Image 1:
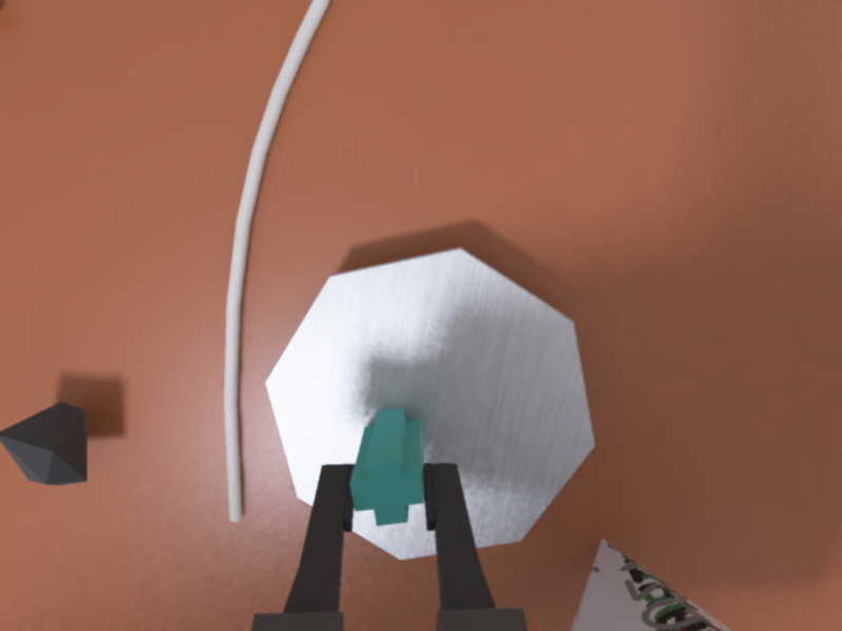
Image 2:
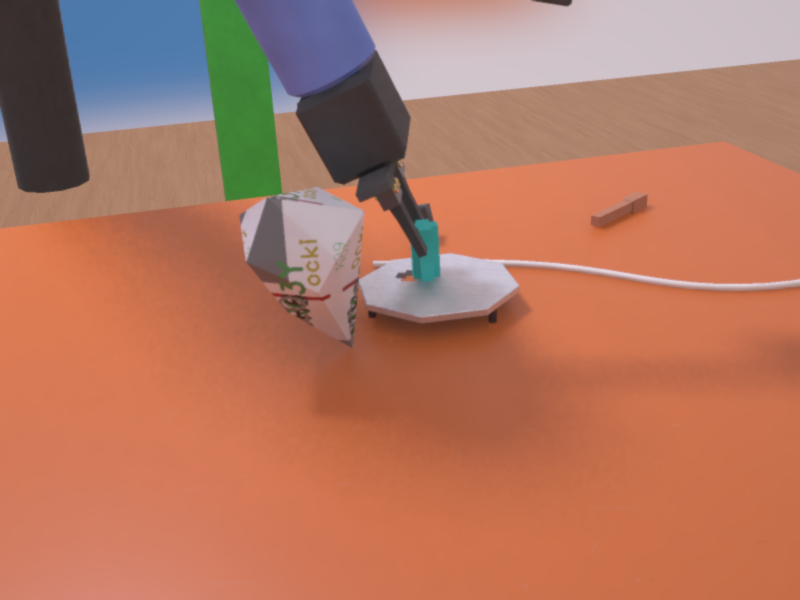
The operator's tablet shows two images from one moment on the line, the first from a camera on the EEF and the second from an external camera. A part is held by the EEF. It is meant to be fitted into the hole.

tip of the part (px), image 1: (394, 435)
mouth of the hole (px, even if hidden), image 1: (388, 464)
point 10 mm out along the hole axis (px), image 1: (384, 480)
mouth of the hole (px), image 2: (411, 275)
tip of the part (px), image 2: (426, 275)
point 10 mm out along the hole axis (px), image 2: (410, 260)
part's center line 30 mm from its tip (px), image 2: (423, 229)
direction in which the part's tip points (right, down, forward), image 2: [0.07, 0.89, 0.45]
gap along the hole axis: 0.7 mm
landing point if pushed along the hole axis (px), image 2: (426, 276)
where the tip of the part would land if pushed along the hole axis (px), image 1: (394, 434)

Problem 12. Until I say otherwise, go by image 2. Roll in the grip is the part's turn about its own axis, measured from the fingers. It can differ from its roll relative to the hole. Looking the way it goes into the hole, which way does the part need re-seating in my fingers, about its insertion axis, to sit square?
Clockwise

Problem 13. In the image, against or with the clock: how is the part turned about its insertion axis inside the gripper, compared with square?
against the clock

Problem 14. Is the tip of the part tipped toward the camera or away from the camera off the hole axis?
away

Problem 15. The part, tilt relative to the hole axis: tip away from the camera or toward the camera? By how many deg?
away, 3°

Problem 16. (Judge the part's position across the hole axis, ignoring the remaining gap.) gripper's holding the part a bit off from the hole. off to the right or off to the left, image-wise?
to the right

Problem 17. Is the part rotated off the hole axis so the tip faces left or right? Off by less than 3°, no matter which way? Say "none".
none

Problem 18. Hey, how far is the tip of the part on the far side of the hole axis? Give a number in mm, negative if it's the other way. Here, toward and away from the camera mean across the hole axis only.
-2.3

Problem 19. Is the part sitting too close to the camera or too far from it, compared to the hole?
Too close

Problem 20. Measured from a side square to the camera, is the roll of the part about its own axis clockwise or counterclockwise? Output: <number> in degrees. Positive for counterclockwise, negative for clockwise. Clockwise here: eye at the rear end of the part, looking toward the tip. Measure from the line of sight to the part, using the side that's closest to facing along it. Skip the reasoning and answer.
+6

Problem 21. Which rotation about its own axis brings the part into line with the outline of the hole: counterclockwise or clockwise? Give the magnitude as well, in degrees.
clockwise, 18°

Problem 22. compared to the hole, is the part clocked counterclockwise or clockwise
counterclockwise
